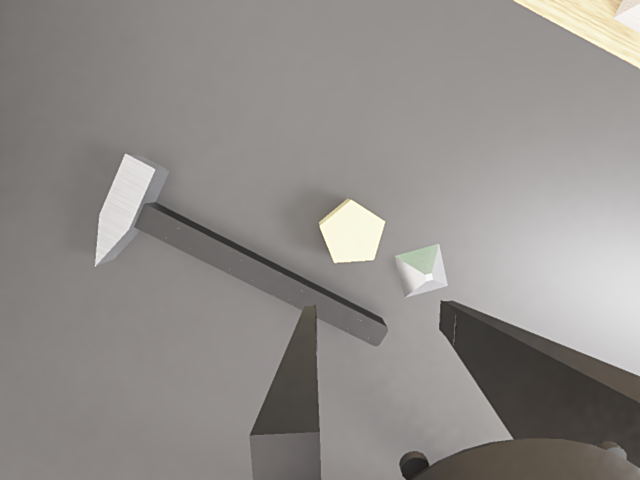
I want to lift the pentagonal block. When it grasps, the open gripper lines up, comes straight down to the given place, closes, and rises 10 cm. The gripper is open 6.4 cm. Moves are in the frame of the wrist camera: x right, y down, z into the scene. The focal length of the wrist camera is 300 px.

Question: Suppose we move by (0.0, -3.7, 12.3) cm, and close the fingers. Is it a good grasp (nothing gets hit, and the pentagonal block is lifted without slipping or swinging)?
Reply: Yes.

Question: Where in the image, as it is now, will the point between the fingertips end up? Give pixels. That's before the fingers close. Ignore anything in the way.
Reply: (352, 242)

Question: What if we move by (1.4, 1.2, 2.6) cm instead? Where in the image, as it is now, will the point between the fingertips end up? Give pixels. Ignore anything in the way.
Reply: (392, 325)

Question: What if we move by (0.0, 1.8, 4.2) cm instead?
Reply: (365, 327)
